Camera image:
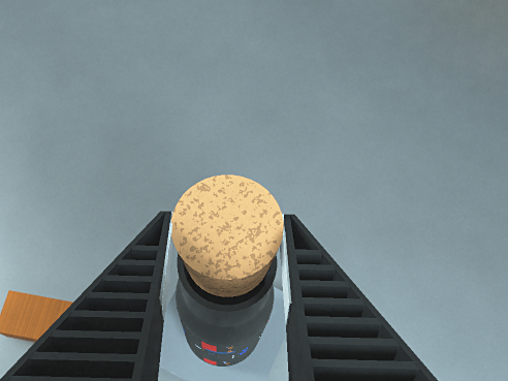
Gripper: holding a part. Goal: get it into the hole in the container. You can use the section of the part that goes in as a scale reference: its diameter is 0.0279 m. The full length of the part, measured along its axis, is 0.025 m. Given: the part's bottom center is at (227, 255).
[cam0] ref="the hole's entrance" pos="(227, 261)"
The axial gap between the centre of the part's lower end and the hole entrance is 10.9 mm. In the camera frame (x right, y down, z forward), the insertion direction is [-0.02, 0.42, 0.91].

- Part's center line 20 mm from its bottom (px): (227, 231)
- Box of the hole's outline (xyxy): [183, 220, 270, 305]
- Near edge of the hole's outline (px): (224, 305)
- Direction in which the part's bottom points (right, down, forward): [0.01, 0.43, 0.90]
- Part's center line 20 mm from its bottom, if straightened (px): (229, 232)
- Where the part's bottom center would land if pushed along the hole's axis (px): (227, 265)

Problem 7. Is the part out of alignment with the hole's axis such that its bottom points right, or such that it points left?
Right

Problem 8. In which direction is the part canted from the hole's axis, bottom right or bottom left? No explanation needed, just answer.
Right

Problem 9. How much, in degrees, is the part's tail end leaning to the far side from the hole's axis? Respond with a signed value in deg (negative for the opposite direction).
1

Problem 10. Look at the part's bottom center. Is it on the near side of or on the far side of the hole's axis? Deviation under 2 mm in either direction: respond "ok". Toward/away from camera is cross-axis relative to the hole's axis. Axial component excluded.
ok

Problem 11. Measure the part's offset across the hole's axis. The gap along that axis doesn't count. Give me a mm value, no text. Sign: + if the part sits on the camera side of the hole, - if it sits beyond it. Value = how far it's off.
1.4
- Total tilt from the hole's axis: 2°
